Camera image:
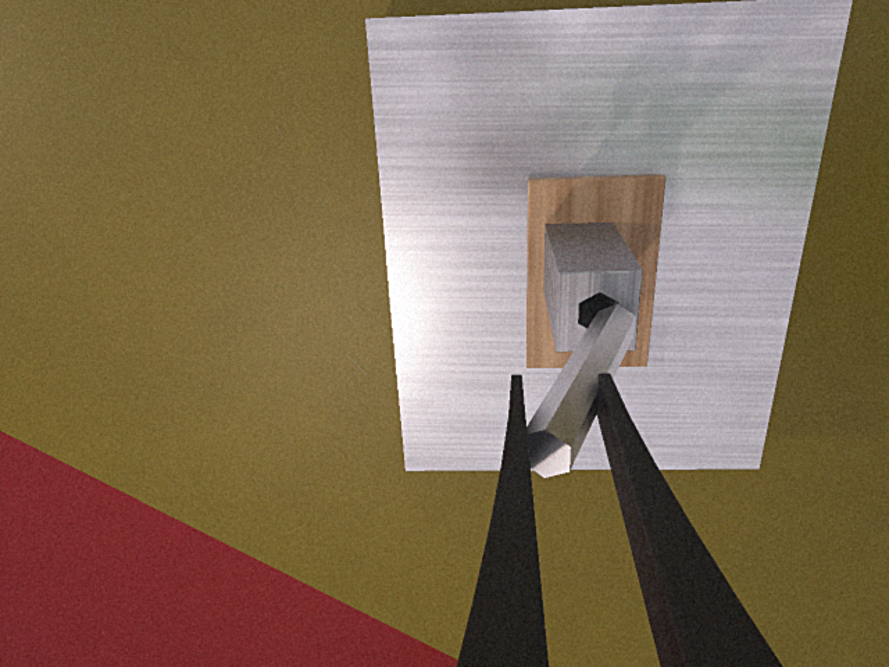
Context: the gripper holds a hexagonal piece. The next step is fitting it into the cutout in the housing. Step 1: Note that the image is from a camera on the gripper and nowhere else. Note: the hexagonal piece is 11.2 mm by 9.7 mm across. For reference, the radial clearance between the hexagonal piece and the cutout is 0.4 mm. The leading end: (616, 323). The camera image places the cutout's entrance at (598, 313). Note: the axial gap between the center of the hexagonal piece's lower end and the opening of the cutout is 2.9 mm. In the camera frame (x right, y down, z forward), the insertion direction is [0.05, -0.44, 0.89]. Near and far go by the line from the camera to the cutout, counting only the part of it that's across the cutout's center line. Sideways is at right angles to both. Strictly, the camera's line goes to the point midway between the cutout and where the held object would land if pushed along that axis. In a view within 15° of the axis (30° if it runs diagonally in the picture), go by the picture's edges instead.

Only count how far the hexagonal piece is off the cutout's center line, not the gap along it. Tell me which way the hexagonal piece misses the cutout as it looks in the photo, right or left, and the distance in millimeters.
Right, 3 millimeters

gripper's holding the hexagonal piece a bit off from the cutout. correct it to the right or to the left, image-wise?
to the left

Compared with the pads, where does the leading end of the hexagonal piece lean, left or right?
right

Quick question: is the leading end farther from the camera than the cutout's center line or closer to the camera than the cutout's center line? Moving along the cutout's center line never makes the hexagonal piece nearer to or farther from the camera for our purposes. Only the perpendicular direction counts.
farther

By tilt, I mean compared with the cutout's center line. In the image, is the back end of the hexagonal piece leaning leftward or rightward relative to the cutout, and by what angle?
Leftward, 20°
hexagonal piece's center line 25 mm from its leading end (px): (593, 365)
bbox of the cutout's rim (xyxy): [578, 293, 618, 332]
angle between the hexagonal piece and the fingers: 22°
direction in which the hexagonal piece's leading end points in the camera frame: [0.41, -0.43, 0.81]
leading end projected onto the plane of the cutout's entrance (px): (614, 319)
